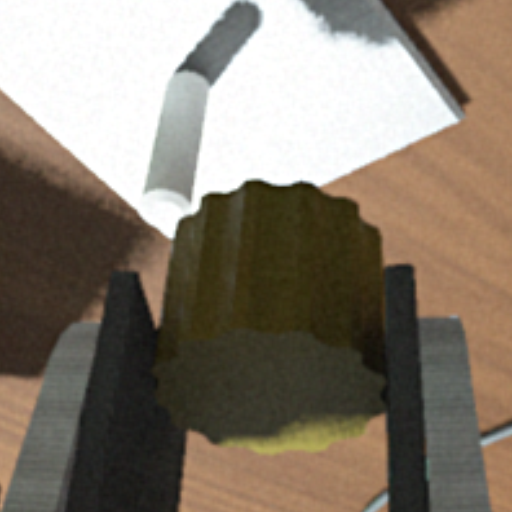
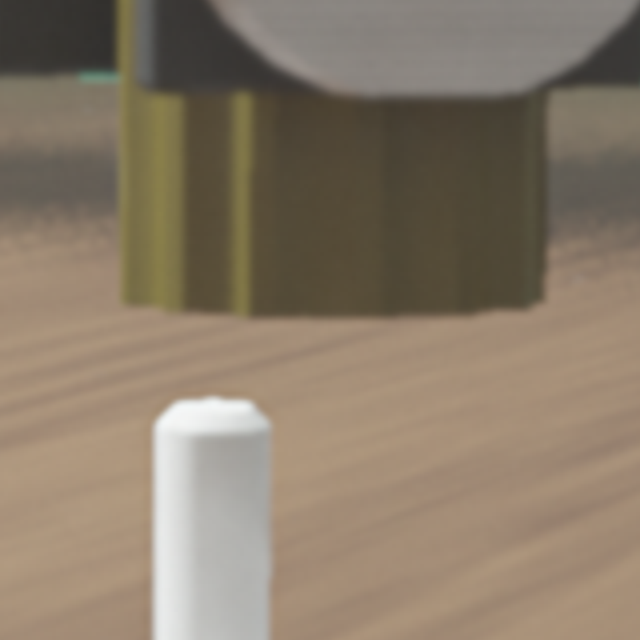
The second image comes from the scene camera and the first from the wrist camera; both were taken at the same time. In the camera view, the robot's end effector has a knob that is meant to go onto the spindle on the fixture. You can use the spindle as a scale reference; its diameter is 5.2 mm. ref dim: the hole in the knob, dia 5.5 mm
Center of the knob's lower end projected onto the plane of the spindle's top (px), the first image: [280, 204]
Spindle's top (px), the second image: [214, 407]
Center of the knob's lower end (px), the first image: [277, 252]
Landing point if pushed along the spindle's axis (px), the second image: [329, 432]
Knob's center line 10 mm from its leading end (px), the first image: [271, 344]
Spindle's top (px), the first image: [164, 215]
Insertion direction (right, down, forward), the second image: [0.00, 0.99, 0.10]
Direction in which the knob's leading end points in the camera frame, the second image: [0.00, 0.99, 0.10]
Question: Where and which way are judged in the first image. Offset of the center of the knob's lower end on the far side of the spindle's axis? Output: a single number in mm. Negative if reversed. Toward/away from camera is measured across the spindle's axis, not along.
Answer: -3.5
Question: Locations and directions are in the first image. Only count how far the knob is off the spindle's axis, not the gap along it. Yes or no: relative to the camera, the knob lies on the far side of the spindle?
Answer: No
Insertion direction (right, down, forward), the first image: [0.02, -0.71, 0.70]
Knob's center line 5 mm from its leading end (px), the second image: [331, 189]
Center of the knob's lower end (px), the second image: [330, 301]
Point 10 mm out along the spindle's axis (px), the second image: [215, 194]
